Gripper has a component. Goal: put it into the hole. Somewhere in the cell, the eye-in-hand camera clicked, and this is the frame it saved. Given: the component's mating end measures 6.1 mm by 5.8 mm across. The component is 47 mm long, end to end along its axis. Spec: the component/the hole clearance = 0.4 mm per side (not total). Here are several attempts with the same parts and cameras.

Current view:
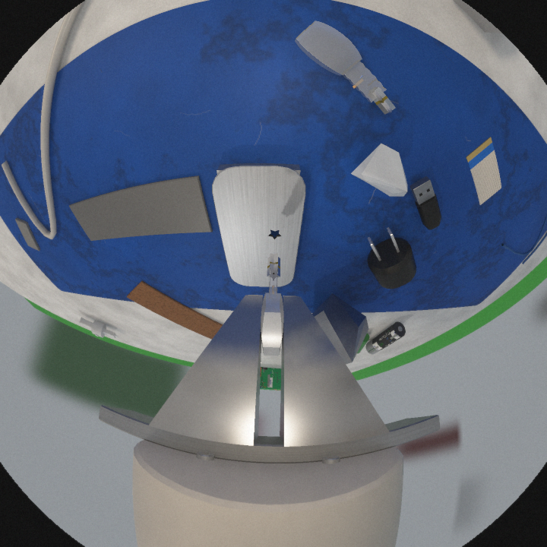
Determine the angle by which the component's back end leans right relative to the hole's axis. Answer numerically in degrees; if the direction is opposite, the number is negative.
0
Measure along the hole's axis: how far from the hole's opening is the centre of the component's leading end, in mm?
16.5 mm

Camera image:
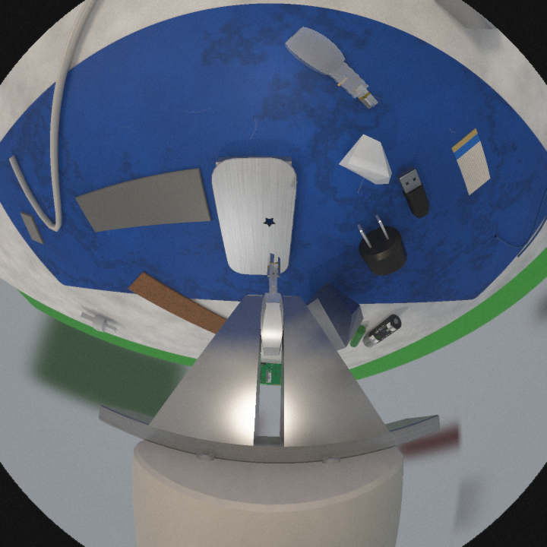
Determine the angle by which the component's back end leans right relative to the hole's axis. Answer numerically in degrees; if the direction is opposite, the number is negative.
0
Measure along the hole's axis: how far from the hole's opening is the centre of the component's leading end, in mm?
27.5 mm

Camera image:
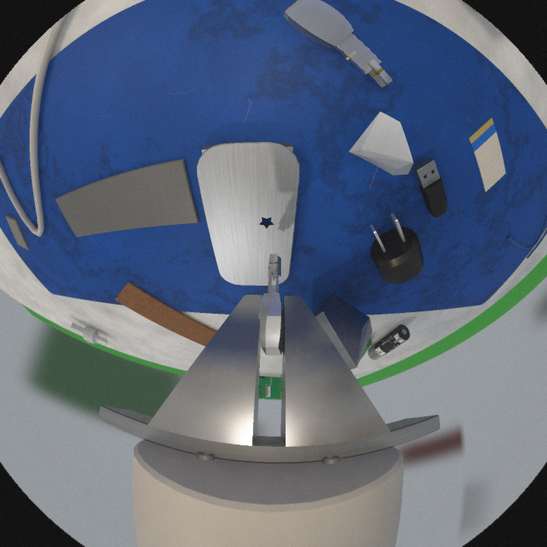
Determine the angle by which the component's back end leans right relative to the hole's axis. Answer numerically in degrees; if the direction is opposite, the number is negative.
-1
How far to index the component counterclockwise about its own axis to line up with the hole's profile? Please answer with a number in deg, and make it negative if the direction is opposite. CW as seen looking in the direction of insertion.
-9
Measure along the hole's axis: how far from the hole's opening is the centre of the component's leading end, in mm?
11.1 mm

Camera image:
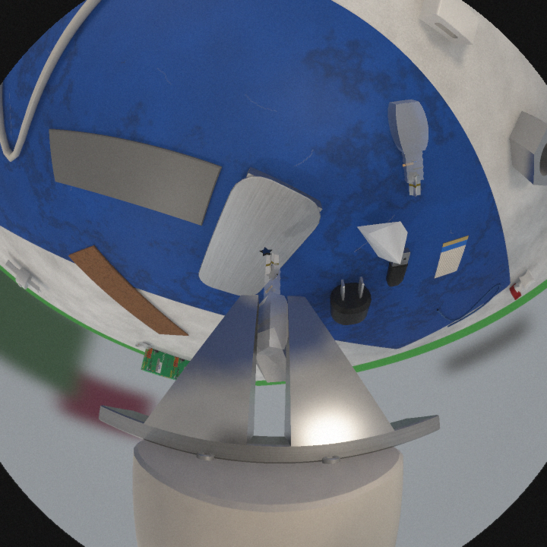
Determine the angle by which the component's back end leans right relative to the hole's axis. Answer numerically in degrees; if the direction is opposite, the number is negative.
0
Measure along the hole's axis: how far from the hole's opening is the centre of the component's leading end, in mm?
9.8 mm

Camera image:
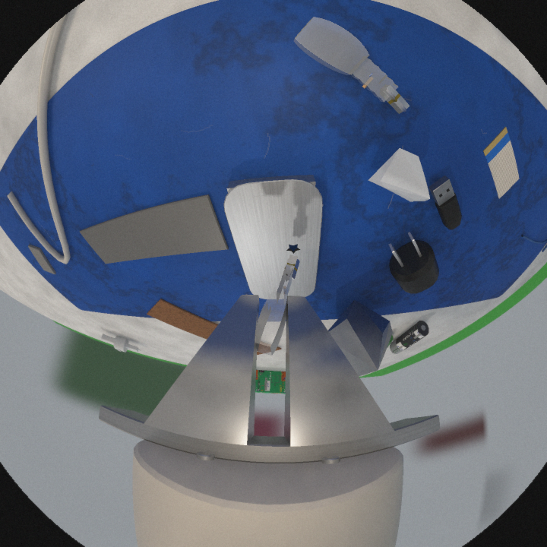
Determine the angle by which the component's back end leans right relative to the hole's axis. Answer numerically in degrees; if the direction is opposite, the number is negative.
-16
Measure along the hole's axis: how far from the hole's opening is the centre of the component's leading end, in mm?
8.9 mm
